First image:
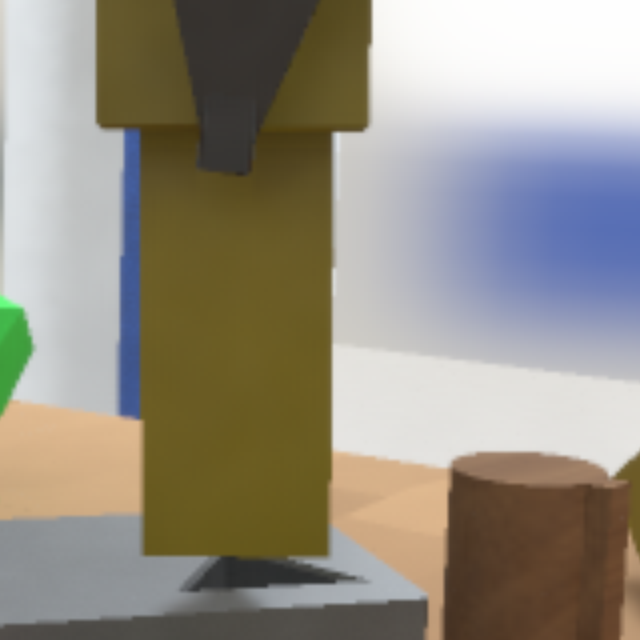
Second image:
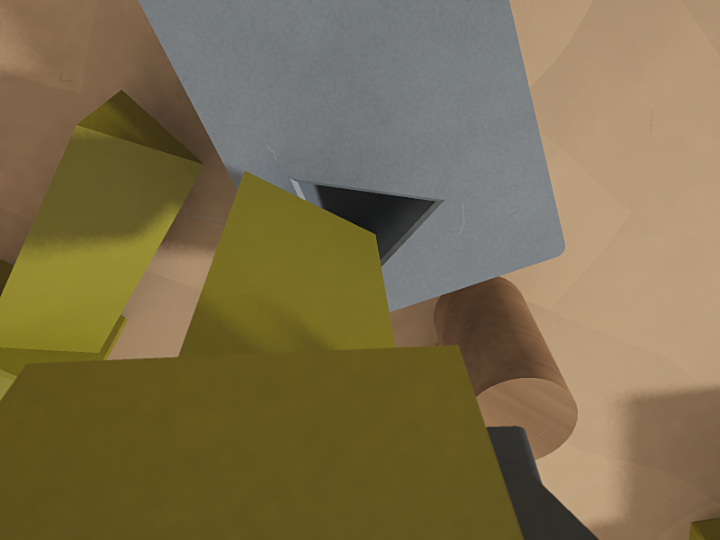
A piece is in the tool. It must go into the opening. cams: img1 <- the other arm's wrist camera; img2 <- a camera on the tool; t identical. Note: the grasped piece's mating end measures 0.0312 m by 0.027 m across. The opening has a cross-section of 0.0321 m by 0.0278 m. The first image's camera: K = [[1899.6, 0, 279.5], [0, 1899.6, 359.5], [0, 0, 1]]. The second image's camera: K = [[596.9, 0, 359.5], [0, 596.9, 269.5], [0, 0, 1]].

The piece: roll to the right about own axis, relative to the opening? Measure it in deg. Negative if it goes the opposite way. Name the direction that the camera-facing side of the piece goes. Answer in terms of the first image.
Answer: -20
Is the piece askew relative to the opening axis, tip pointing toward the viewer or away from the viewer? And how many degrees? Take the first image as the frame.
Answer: 1 degree toward
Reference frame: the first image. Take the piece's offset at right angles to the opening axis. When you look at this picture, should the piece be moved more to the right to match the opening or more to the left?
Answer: right
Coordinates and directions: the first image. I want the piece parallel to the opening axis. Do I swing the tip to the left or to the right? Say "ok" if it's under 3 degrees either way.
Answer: ok
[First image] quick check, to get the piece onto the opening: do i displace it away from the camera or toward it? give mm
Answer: away from the camera, 15.0 mm
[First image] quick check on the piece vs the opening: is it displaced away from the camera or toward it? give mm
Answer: toward the camera, 15.0 mm
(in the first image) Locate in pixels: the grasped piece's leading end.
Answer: (238, 543)
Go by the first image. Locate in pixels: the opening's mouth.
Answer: (256, 570)
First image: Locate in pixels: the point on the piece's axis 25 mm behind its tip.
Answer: (238, 398)
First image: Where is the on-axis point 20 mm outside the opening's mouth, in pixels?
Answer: (260, 461)
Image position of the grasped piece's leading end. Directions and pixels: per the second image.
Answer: (293, 237)
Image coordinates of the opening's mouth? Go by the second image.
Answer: (361, 229)
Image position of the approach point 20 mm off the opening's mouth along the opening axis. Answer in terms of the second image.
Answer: (364, 272)
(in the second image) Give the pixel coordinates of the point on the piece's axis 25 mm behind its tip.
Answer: (287, 296)
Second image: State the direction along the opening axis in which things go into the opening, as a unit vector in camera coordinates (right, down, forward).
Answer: [-0.03, -0.50, 0.86]
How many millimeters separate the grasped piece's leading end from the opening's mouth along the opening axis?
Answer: 8.8 mm
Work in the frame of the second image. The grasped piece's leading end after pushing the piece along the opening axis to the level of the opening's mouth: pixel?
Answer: (296, 220)
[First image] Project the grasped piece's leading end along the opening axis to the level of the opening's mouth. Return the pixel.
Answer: (236, 593)
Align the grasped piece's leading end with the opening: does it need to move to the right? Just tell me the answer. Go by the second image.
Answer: Yes
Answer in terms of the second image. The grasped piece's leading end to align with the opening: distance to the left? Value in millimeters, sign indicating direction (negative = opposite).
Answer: -15.2
